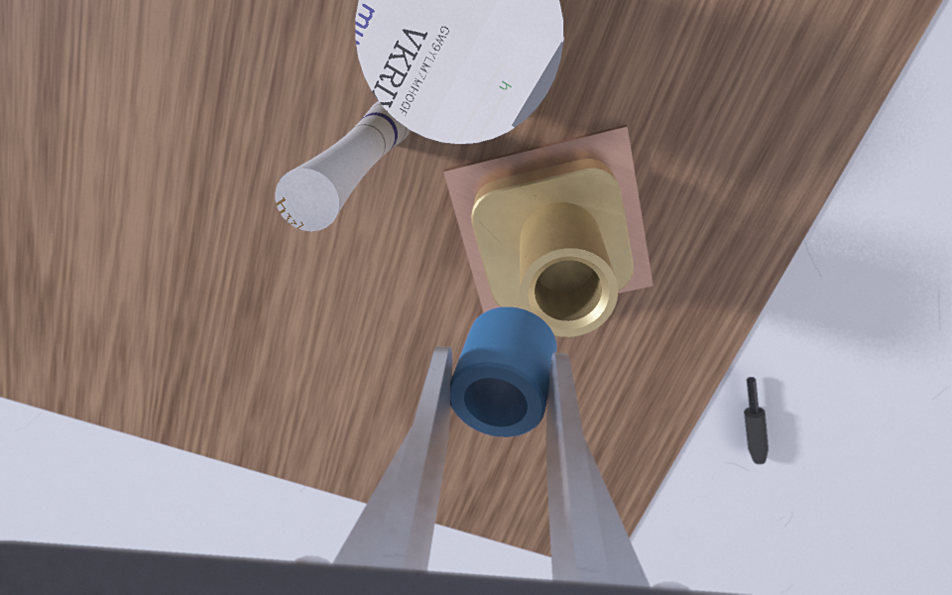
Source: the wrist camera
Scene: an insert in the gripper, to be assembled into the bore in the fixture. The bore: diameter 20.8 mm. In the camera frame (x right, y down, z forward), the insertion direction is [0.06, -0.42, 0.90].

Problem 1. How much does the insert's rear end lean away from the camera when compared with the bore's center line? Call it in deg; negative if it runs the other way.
8
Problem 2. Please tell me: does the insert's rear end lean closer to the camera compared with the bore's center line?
no
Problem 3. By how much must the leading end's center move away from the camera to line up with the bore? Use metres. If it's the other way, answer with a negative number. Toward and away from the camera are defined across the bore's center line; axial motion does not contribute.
0.0162
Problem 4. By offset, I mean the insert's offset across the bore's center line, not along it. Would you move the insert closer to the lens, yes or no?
No
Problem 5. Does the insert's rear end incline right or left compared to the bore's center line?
left
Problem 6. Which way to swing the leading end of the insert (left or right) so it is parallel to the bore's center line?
left
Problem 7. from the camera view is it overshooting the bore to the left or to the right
to the left
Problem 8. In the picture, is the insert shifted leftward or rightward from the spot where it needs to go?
It's shifted leftward.
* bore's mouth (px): (568, 293)
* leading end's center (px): (512, 343)
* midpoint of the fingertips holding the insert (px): (500, 378)
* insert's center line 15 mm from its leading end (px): (499, 388)
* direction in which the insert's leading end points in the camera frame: [0.22, -0.54, 0.81]
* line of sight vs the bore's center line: 25°
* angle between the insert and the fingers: 12°
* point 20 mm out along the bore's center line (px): (573, 323)
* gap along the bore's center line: 0.0585 m
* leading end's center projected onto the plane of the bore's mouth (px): (514, 248)
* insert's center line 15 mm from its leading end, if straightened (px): (511, 380)
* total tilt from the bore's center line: 13°
